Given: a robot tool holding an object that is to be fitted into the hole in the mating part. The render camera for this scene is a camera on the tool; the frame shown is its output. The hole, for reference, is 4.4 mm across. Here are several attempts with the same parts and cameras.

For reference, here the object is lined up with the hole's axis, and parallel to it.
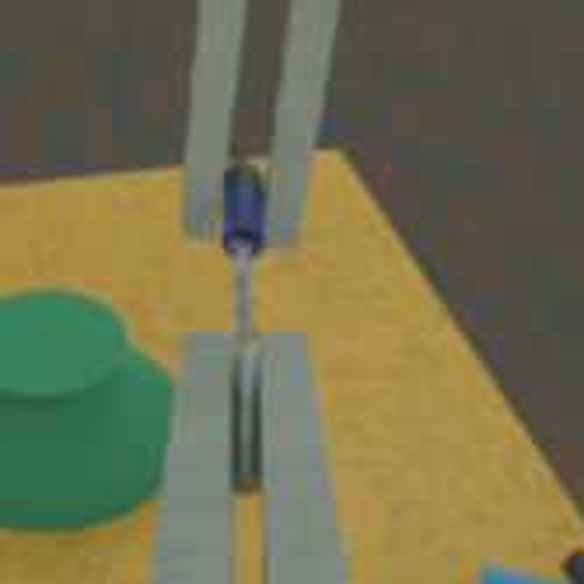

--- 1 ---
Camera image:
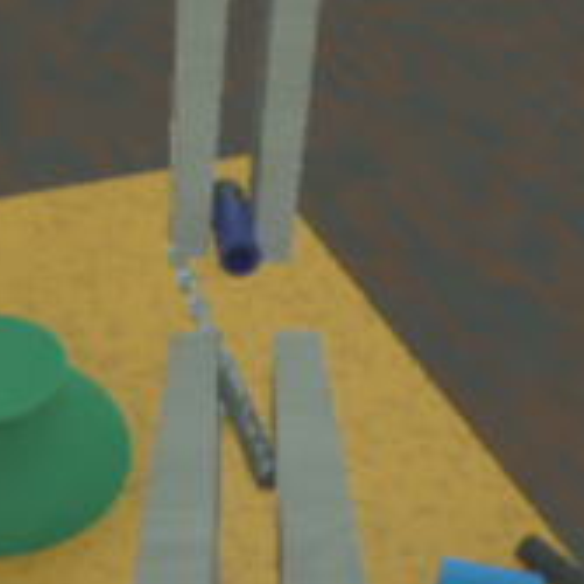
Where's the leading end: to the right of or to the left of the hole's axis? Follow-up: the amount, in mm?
9.6 mm left
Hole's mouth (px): (240, 259)

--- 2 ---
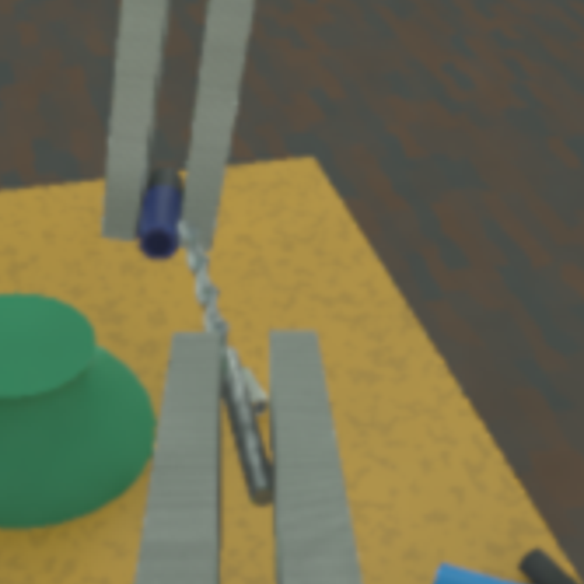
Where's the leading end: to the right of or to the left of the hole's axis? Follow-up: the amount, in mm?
4.6 mm right
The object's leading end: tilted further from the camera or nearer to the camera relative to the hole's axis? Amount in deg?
4° nearer
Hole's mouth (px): (158, 243)

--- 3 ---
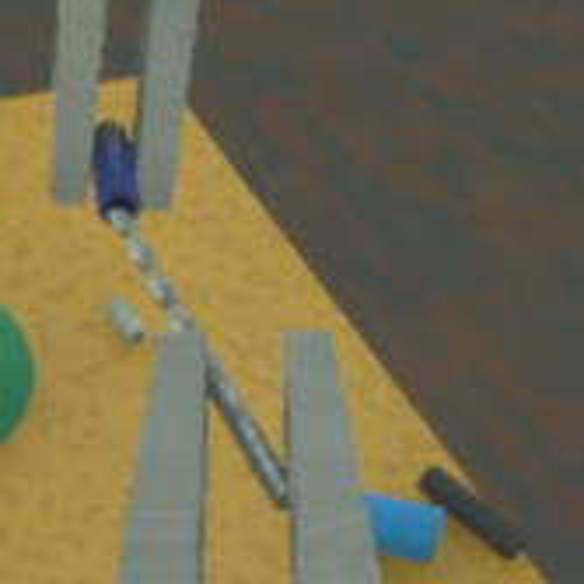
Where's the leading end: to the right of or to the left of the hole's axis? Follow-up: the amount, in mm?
0.0 mm
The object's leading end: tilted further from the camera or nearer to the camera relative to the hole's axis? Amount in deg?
8° nearer
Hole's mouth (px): (119, 208)

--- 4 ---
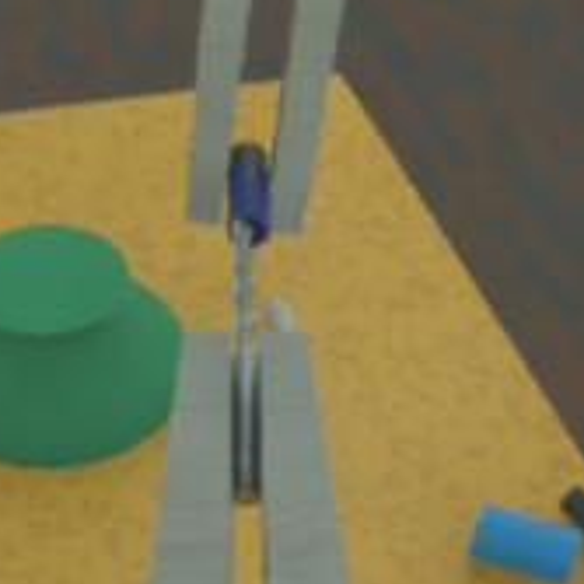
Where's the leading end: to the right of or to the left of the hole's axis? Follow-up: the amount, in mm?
0.8 mm left
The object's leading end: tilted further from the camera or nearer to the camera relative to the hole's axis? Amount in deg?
0°
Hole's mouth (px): (248, 231)

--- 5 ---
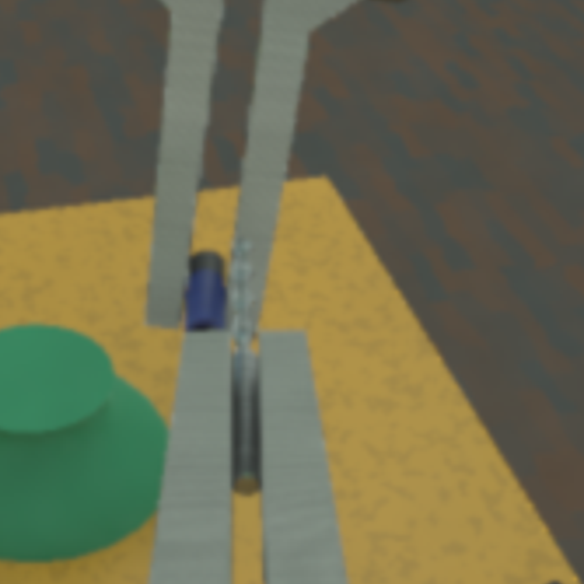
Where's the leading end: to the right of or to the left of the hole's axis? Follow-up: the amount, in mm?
6.0 mm right
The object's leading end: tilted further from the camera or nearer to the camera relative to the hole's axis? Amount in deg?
0°
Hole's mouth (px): (204, 334)

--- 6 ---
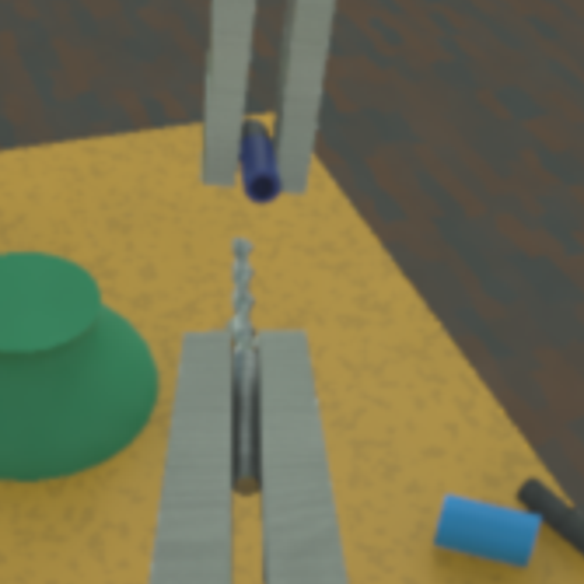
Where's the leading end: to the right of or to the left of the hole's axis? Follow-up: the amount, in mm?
4.9 mm left
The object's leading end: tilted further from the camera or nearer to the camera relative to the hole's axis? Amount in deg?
2° further
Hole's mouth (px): (262, 187)

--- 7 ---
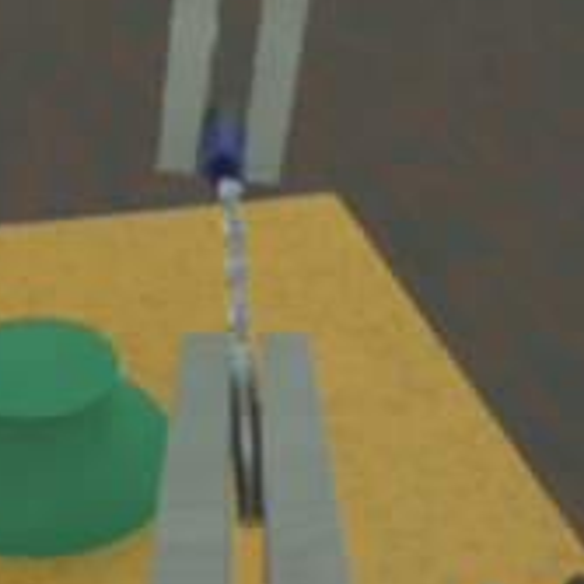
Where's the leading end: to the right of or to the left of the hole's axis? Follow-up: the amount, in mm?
1.3 mm right
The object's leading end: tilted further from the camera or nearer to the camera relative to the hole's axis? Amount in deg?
20° nearer
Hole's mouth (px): (222, 169)
